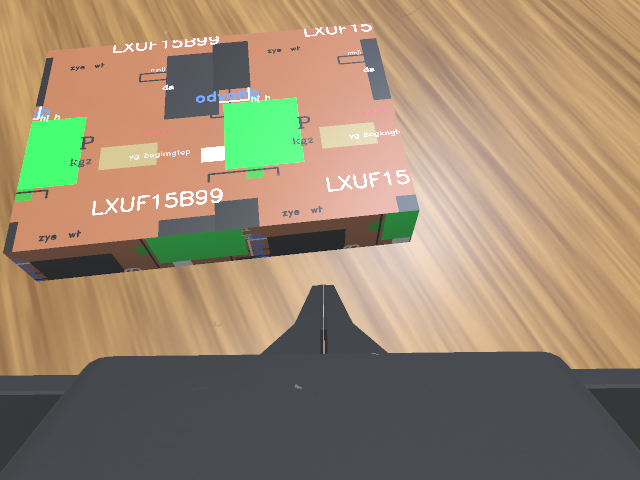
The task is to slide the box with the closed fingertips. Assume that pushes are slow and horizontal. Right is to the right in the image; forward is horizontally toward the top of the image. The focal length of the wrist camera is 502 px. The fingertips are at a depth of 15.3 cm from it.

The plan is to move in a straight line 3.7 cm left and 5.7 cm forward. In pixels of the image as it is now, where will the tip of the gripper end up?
(221, 152)

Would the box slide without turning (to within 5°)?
Yes.

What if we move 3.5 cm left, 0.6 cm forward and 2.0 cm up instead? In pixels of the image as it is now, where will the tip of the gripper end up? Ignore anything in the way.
(195, 252)
